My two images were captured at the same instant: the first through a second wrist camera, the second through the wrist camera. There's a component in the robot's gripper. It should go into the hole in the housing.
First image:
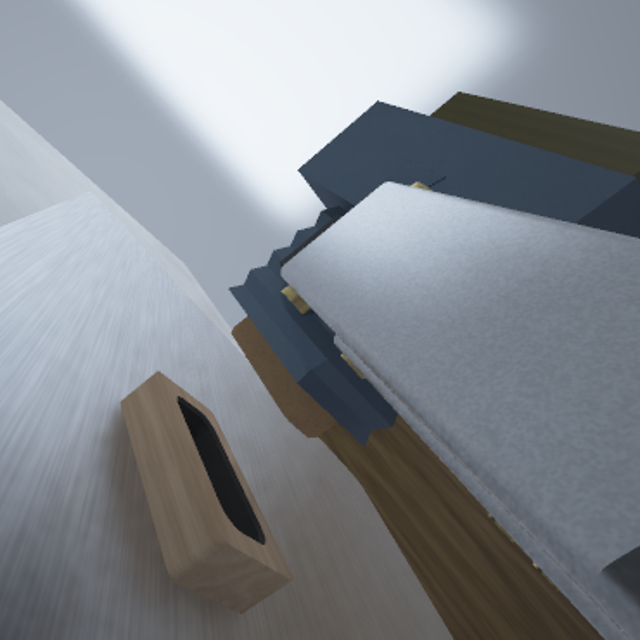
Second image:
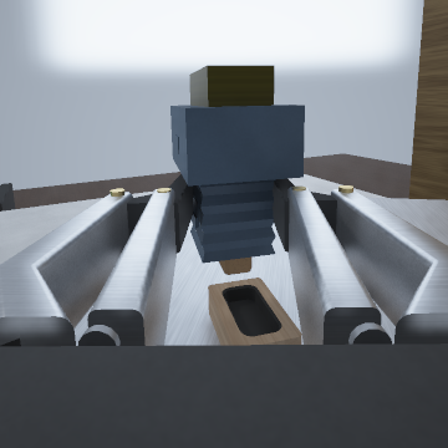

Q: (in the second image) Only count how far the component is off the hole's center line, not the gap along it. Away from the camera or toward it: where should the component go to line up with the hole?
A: Toward it
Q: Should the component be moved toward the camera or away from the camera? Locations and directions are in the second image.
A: toward the camera
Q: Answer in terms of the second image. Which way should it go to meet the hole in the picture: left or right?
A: Right
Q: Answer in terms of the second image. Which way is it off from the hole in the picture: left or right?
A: Left
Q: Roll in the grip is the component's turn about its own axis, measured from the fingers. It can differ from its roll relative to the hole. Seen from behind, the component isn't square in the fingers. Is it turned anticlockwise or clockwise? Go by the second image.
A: anticlockwise
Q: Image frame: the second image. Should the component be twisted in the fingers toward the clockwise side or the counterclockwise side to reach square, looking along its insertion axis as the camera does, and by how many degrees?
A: the clockwise side, 14 degrees
